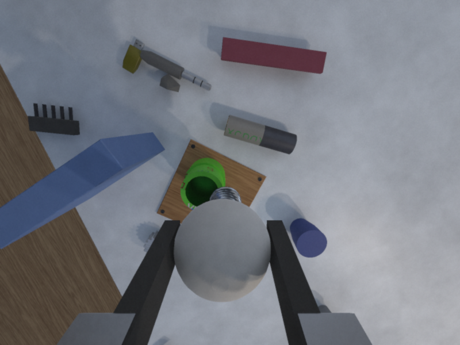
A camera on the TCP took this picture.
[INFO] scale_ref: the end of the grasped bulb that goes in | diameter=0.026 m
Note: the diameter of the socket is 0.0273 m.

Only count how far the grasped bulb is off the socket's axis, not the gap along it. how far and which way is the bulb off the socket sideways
20 mm right

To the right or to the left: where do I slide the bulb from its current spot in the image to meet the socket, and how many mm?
To the left, 20 mm

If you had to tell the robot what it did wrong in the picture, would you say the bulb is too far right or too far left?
I'd say it's too far right.

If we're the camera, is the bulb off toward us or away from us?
away from us

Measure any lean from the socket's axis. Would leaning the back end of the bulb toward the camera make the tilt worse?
No
